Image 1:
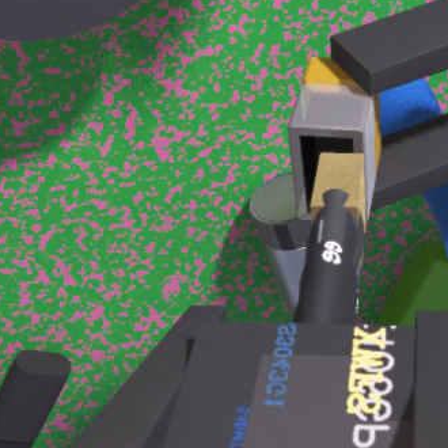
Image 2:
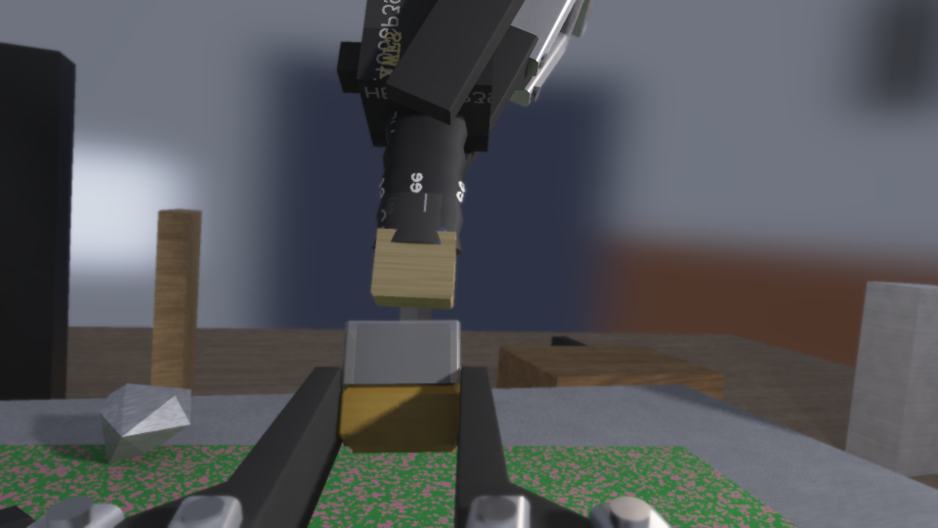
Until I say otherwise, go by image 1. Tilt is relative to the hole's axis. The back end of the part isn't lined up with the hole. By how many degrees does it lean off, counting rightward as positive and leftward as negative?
+2.6°

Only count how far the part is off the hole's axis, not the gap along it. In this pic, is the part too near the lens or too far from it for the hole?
Too near

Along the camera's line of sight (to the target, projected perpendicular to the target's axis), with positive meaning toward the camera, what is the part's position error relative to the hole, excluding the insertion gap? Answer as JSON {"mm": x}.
{"mm": 2}

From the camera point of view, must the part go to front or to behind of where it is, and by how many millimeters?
To behind, 2 mm

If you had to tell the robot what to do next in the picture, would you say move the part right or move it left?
I'd say move it left.

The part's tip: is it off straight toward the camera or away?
Away, by 3.8°.
